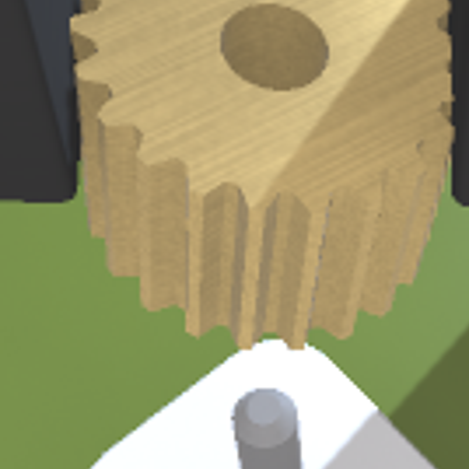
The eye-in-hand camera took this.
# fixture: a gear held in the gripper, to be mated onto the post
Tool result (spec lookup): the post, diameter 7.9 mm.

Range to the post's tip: 15.2 cm
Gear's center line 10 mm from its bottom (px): (268, 117)
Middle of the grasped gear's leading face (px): (259, 203)
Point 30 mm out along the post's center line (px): (240, 235)
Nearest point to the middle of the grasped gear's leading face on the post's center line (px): (239, 228)
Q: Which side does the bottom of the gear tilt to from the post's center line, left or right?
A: Left
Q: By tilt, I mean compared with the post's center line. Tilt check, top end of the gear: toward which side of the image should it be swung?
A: Left
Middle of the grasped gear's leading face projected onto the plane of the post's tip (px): (280, 388)
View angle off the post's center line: 31°
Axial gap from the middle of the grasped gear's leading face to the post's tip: 31 mm
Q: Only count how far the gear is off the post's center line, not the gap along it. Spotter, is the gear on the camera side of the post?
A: No
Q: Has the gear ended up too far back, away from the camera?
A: Yes
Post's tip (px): (263, 409)
